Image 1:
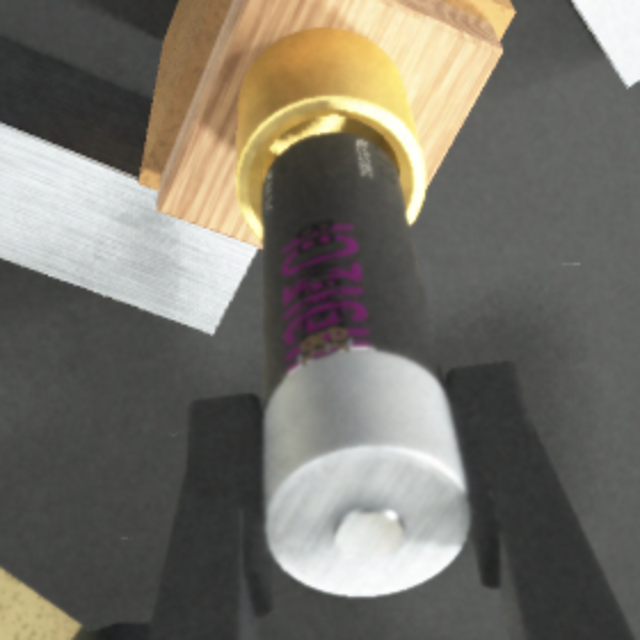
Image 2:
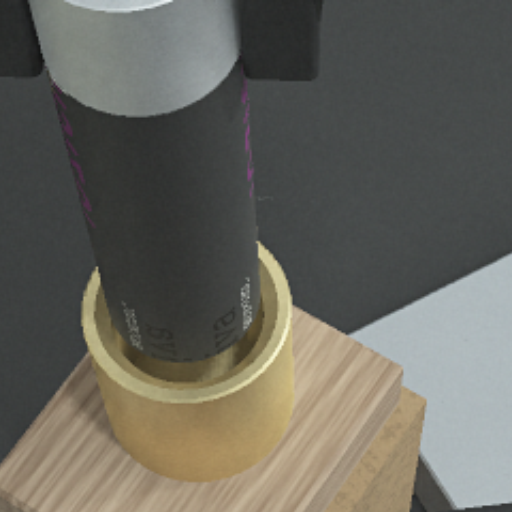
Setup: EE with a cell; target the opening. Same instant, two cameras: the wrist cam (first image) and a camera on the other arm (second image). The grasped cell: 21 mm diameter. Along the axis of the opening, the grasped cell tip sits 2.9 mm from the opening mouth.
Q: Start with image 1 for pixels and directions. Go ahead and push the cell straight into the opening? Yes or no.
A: Yes. It's lined up and straight, so guide it straight in.
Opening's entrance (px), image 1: (331, 187)
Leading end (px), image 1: (331, 195)
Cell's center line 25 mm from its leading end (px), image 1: (341, 285)
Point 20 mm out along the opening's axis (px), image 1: (339, 255)
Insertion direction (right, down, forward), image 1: [-0.06, -0.60, 0.80]
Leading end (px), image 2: (184, 295)
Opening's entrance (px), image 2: (186, 307)
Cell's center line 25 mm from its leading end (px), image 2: (167, 191)
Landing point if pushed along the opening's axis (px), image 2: (185, 306)
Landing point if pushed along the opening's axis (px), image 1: (330, 186)
